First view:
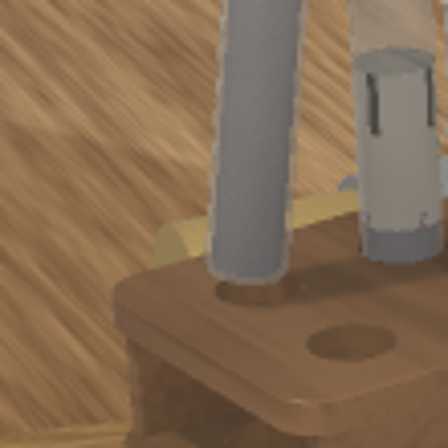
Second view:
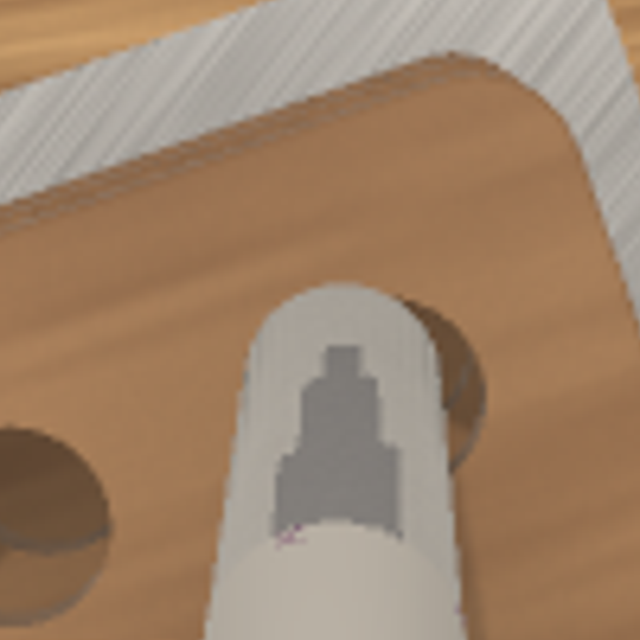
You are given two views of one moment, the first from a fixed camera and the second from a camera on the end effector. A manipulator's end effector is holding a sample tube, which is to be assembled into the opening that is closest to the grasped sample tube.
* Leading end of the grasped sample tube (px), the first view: (246, 271)
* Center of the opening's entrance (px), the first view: (257, 288)
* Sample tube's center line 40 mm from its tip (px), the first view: (264, 2)
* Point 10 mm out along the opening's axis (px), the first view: (253, 223)
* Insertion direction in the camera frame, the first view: [0.07, 0.93, 0.37]
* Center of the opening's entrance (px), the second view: (384, 399)
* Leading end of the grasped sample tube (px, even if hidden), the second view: (342, 375)
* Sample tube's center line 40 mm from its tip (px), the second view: (336, 593)
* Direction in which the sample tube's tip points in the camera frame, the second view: [0.01, -0.18, 0.98]
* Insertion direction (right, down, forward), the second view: [0.01, -0.05, 1.00]
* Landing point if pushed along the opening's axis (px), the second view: (342, 366)
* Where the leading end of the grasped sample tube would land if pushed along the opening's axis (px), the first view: (247, 297)
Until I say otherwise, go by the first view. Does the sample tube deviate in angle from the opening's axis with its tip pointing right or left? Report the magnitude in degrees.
Left, 7°
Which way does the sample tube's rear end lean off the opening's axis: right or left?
Right
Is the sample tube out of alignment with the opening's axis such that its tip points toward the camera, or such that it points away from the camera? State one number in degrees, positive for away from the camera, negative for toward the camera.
-1
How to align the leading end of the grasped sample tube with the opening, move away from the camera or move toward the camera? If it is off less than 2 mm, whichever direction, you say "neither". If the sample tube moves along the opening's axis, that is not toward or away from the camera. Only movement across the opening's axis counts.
Away
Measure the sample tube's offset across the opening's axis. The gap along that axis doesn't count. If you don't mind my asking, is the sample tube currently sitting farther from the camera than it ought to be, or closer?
closer
